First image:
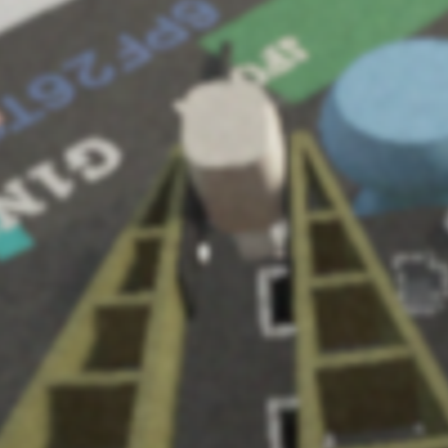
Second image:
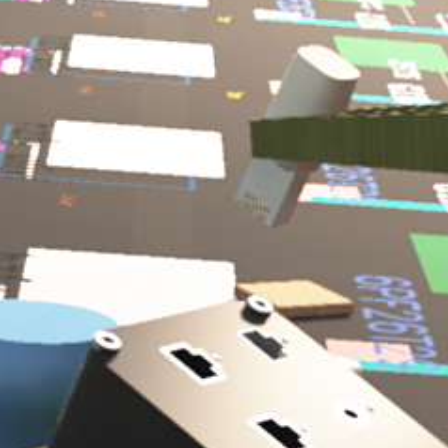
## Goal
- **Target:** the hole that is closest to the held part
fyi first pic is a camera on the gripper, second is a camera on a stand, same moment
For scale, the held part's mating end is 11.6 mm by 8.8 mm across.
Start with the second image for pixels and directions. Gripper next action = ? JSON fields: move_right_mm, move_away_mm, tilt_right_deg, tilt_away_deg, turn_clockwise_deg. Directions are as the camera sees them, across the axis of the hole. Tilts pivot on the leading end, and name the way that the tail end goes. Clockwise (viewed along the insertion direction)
{"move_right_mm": 0.1, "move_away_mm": -0.1, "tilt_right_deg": 0, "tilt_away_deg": 0, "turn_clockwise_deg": 0}
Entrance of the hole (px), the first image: [284, 300]
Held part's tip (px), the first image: [259, 226]
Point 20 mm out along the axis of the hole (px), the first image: [273, 269]
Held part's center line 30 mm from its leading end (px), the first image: [235, 152]
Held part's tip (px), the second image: [260, 212]
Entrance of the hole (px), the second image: [193, 363]
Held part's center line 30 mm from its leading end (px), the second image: [311, 100]
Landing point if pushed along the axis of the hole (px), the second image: [192, 363]
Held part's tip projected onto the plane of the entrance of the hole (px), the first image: [284, 299]
